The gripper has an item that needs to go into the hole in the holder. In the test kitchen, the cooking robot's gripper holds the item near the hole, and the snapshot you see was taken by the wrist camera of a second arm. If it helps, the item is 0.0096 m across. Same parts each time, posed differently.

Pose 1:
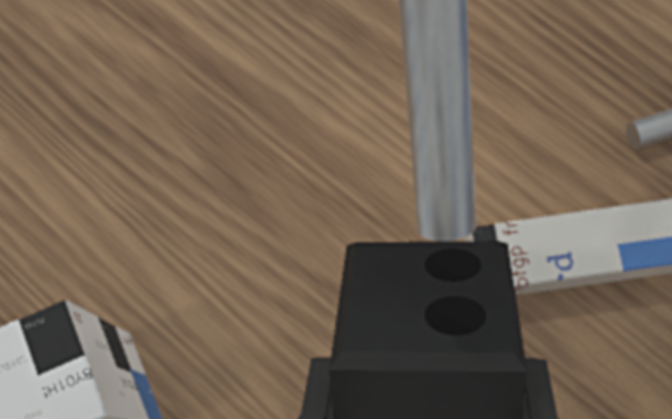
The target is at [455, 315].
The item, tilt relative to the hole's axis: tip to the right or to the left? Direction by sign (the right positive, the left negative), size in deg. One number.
4
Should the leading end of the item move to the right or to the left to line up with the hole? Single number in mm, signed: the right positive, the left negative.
2

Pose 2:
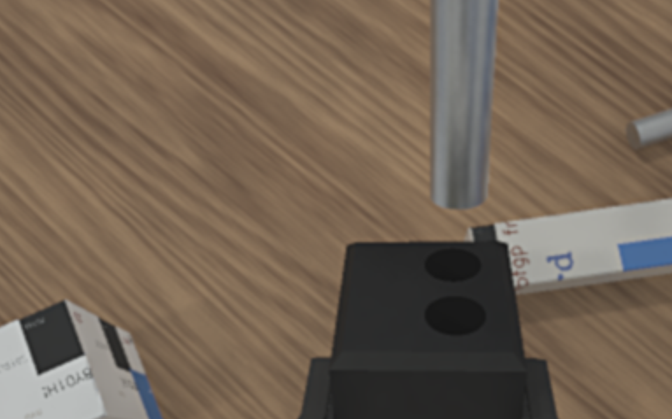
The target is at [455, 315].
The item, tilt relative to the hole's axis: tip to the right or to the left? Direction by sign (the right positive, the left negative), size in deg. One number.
0
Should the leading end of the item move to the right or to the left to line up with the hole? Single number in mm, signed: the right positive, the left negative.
0
